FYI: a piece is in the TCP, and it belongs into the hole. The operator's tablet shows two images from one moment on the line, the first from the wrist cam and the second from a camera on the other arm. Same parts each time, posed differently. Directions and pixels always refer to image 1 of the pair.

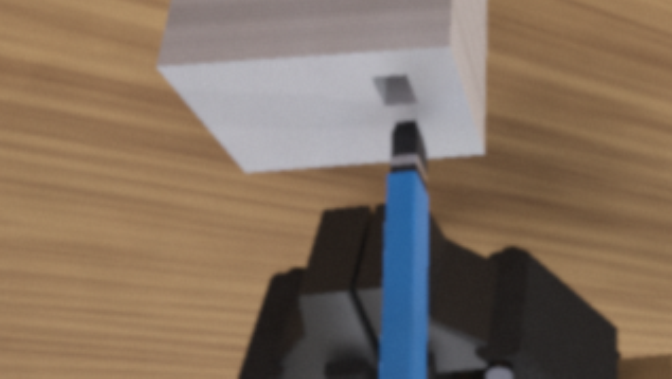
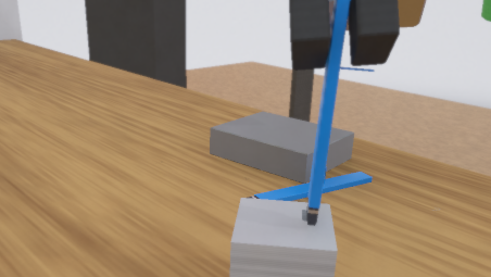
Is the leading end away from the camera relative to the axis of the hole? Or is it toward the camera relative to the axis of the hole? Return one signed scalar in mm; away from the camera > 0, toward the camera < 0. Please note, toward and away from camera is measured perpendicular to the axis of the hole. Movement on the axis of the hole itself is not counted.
7.5
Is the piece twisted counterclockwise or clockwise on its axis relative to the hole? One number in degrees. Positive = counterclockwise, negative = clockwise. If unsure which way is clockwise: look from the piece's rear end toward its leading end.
-0.2
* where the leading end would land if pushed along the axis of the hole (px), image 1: [410, 116]
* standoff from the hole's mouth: 1.8 mm

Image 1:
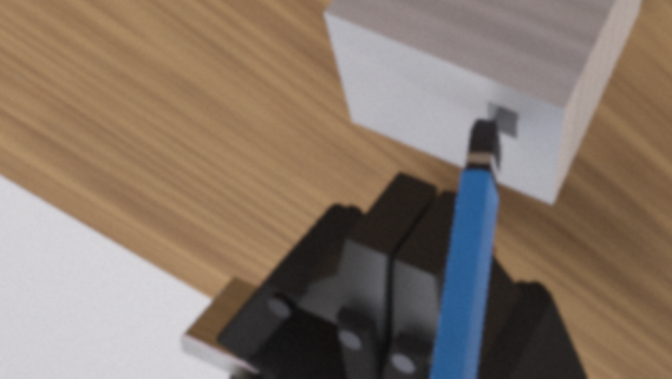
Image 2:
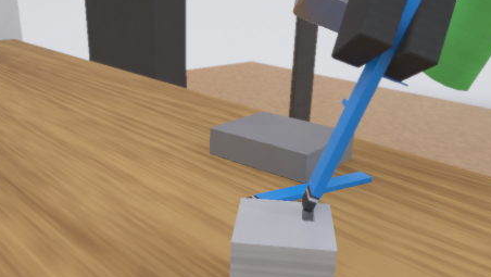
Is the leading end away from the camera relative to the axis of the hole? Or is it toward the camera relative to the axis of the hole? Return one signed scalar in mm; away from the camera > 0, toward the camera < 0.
-1.2
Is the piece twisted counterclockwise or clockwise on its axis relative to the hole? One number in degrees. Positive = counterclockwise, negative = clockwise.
6.0
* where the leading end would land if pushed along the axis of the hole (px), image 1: [495, 113]
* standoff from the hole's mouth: 2.1 mm

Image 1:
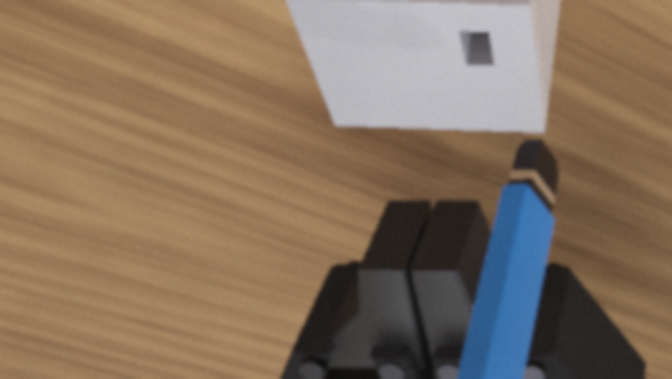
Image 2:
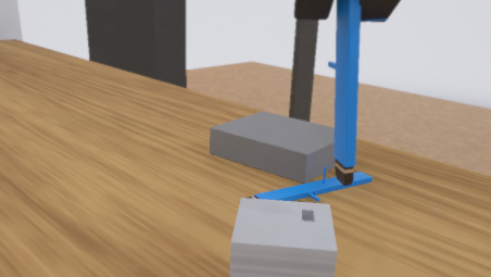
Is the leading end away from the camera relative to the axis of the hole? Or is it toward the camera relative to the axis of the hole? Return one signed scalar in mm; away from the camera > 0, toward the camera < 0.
0.2
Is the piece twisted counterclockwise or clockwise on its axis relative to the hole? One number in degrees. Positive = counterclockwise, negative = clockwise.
17.7
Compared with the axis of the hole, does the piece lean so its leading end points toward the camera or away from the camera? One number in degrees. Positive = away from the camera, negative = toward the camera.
-1.9
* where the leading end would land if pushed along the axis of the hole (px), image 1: [552, 59]
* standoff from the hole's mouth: 13.9 mm

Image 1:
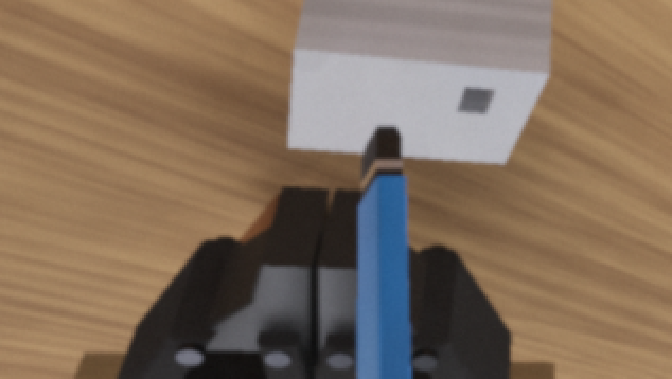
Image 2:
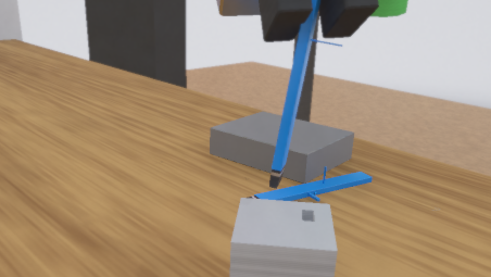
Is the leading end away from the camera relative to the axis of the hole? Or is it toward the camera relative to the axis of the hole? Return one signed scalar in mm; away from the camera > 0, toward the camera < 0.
-6.0
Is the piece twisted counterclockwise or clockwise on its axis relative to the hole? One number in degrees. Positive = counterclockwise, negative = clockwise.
-9.5
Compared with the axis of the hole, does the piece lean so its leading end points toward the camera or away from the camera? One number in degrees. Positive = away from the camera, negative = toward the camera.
2.4
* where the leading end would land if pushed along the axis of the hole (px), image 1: [389, 76]
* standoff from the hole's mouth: 8.0 mm

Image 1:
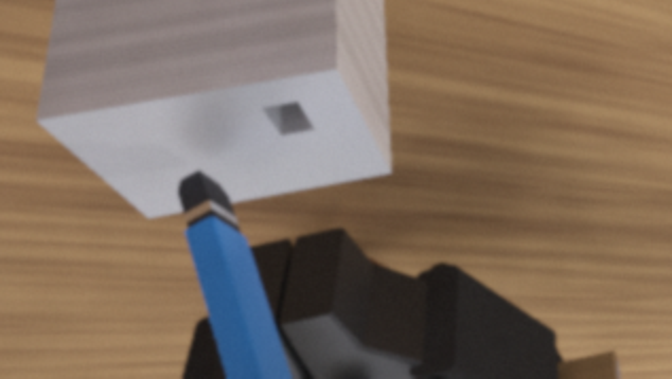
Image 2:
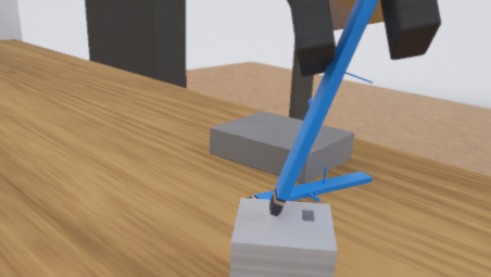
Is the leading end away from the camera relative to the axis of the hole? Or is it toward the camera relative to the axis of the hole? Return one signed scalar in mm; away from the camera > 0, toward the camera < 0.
9.1
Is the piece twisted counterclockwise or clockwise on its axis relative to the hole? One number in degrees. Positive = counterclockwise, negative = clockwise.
6.4
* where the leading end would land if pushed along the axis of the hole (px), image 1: [201, 155]
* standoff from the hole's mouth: 3.3 mm

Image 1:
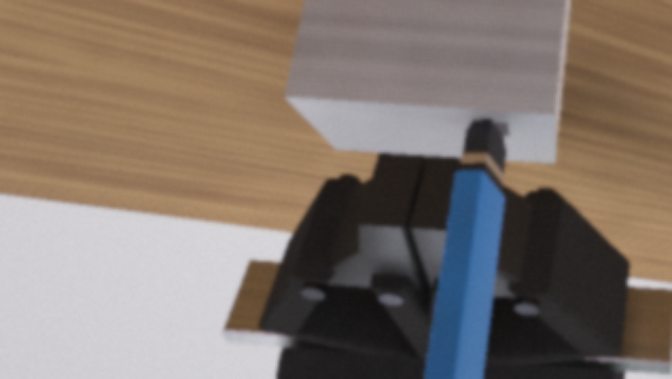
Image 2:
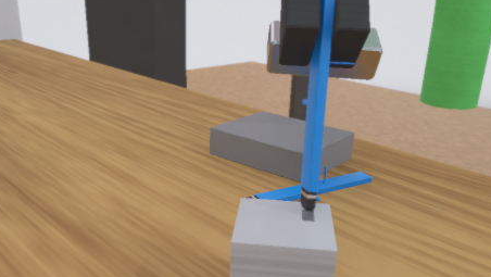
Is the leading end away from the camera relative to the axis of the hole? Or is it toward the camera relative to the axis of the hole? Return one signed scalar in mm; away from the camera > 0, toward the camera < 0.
-3.7
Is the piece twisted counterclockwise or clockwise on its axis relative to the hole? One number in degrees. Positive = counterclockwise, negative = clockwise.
14.6
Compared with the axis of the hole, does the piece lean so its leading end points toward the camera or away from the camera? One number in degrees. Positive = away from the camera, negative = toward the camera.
10.2
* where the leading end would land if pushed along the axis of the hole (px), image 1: [489, 122]
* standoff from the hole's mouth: 0.7 mm
